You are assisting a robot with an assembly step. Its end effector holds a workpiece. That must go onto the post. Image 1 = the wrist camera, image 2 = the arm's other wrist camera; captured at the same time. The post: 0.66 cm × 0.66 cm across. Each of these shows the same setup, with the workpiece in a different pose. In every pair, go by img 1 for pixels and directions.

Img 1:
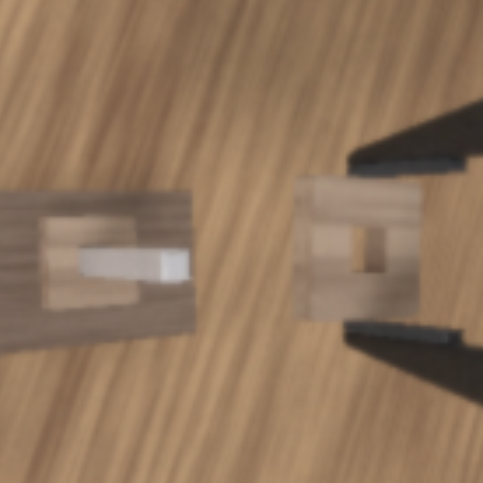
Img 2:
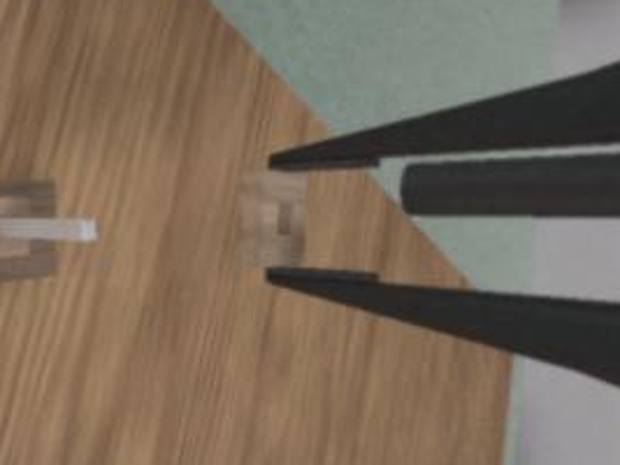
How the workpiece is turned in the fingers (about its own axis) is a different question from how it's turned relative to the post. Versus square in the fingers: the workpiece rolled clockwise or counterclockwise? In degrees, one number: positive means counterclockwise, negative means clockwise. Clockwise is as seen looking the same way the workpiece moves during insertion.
0

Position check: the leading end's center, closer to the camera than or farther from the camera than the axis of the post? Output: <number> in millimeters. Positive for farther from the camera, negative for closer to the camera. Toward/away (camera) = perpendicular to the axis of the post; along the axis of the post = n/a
-0.4

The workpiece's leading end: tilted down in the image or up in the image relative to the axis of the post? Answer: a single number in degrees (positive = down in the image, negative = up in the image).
0

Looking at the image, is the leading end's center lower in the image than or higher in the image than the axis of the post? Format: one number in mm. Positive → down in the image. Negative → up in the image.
-4.3
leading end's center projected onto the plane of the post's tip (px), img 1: [176, 245]

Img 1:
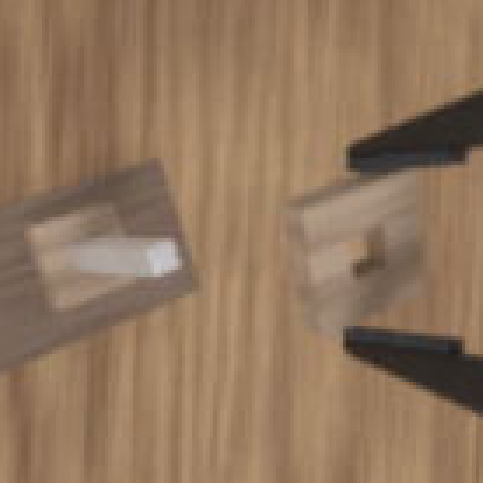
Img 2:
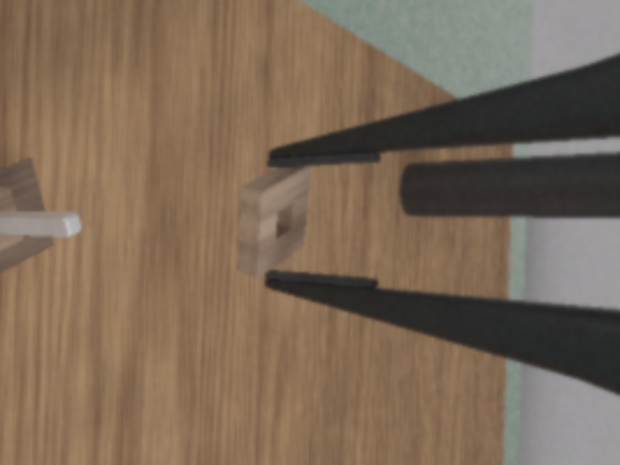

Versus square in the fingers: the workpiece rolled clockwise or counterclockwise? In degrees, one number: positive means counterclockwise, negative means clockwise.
+21

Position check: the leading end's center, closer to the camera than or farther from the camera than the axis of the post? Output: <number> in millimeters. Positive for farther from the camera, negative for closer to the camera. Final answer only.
-2.2

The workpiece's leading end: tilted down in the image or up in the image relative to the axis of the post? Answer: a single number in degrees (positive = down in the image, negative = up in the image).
-14

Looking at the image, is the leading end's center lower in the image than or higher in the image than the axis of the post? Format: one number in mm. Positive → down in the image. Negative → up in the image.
-3.5
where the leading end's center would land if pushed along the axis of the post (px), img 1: [157, 241]

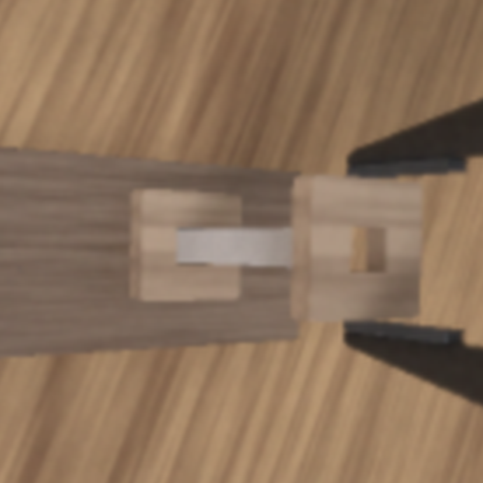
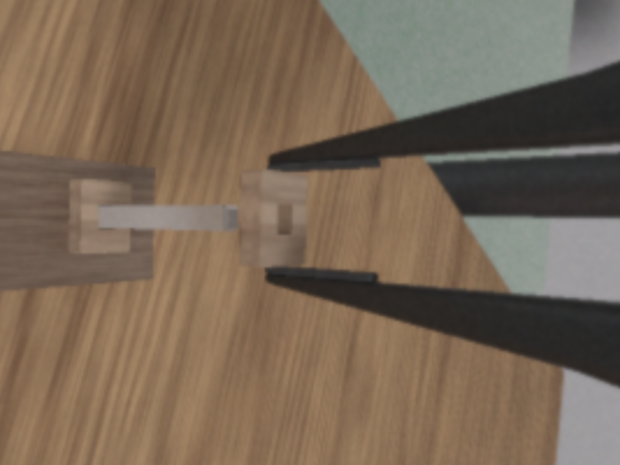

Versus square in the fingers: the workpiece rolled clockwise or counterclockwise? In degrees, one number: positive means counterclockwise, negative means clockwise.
0

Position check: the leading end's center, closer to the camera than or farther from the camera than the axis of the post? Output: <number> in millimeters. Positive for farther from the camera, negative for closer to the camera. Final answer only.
0.0

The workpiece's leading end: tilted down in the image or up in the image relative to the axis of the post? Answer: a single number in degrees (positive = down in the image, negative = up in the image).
0

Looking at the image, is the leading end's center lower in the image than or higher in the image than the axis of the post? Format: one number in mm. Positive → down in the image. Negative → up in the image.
0.0
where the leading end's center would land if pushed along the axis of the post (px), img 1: [318, 248]
